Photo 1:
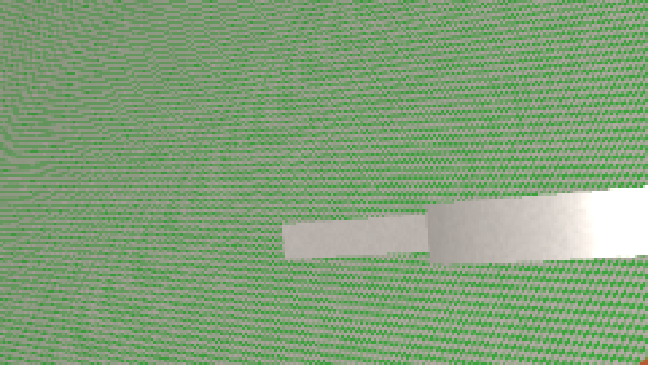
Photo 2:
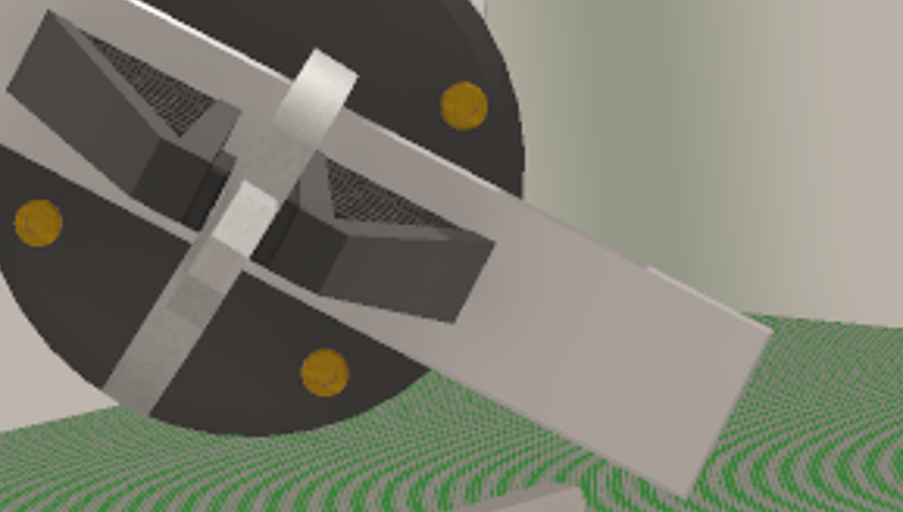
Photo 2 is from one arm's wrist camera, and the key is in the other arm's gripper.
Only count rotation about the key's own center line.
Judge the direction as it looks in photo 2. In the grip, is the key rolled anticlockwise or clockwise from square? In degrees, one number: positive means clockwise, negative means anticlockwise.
4
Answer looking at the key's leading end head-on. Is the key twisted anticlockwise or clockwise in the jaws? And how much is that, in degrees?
clockwise, 4 degrees
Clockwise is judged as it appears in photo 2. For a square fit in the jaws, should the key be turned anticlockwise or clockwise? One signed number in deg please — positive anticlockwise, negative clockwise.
4
